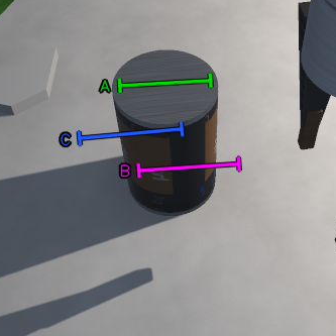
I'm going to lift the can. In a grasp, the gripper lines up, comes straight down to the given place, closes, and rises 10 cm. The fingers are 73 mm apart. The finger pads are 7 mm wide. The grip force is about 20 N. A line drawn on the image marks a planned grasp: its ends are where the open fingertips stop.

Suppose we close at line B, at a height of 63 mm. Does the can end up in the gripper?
No
